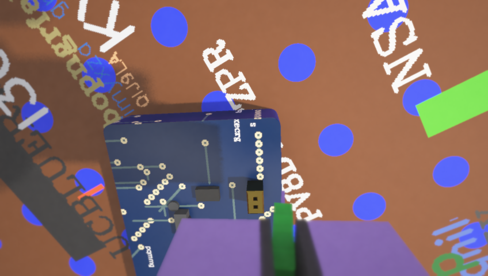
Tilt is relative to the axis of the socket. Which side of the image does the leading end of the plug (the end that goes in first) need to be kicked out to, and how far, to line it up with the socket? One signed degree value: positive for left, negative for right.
5°
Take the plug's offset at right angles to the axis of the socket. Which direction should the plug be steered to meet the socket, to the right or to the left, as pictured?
It should be steered to the left.
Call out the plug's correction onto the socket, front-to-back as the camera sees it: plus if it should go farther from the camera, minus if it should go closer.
+8 mm
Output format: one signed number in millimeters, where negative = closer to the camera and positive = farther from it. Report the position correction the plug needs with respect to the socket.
8
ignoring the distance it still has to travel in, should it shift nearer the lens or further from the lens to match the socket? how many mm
further from the lens, 8 mm
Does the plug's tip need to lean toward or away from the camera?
It needs to lean away from the camera.
